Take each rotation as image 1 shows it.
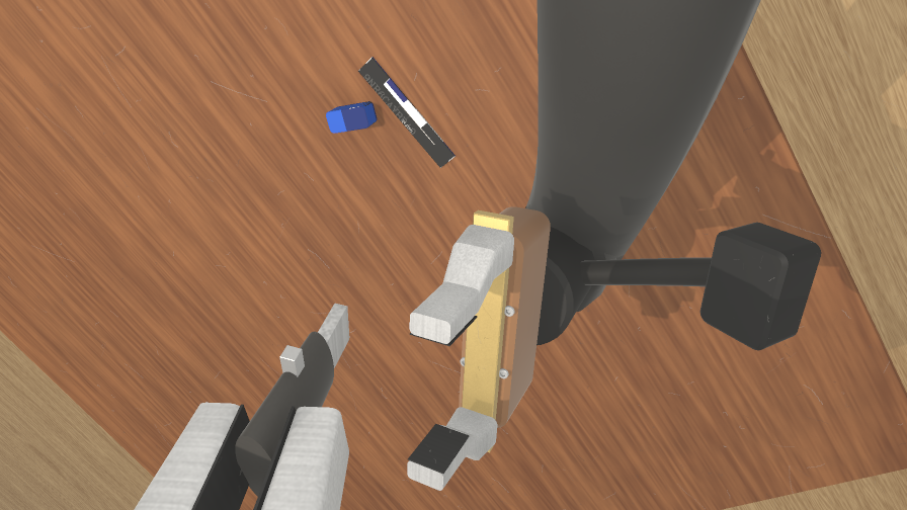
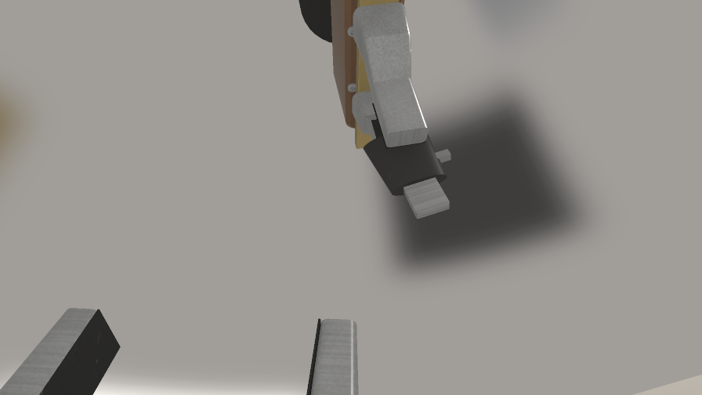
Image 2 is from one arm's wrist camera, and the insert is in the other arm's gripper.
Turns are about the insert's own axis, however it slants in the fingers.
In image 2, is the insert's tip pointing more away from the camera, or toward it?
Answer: toward

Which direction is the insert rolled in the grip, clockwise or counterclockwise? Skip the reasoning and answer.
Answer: clockwise
